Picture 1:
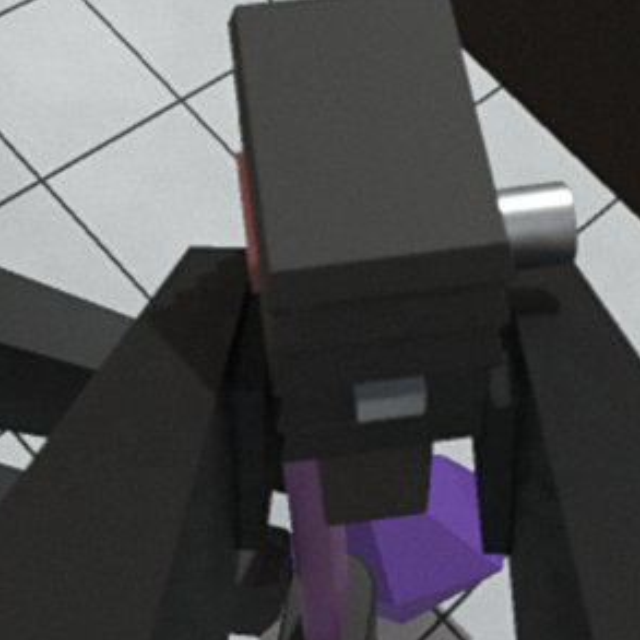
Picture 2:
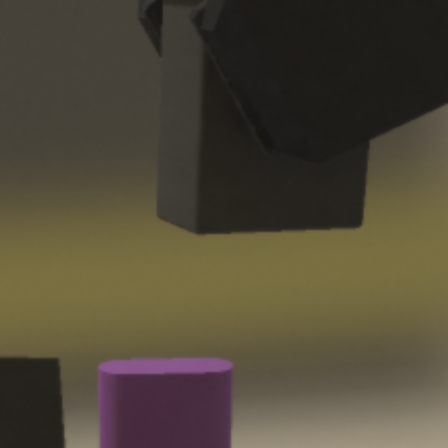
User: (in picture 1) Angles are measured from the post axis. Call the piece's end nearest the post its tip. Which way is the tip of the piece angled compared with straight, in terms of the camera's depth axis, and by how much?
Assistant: Away from the camera, 2°

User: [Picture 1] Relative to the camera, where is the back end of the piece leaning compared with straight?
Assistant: Toward the camera

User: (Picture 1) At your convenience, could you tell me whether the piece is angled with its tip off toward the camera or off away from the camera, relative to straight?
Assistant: Away

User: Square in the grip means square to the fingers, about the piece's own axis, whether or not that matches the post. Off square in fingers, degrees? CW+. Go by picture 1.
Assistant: -10°

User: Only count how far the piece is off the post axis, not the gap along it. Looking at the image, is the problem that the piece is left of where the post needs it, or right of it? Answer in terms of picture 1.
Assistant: It's right of it.

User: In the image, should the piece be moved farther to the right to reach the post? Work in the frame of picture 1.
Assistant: No

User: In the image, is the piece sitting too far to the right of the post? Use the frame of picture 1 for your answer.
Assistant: Yes

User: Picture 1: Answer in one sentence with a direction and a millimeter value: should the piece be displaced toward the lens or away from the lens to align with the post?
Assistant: It should be displaced 9.4 mm away from the lens.

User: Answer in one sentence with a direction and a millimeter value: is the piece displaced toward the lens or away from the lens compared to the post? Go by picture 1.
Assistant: It is displaced 9.4 mm toward the lens.

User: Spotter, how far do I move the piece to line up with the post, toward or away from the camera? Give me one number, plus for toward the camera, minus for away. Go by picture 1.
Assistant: -9.4 mm

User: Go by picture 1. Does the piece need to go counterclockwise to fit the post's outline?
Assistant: No
